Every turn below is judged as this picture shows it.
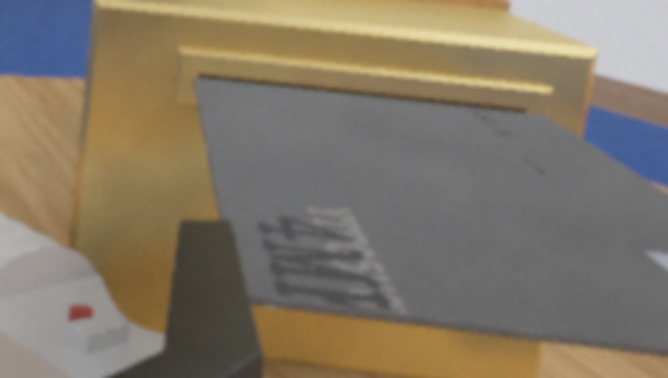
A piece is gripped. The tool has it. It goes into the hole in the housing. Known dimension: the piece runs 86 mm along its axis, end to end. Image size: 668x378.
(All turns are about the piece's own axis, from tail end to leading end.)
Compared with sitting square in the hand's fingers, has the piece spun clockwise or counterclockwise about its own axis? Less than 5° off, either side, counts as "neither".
Clockwise

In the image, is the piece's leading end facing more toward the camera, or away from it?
Away

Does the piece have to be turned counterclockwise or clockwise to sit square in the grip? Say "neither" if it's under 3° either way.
Counterclockwise
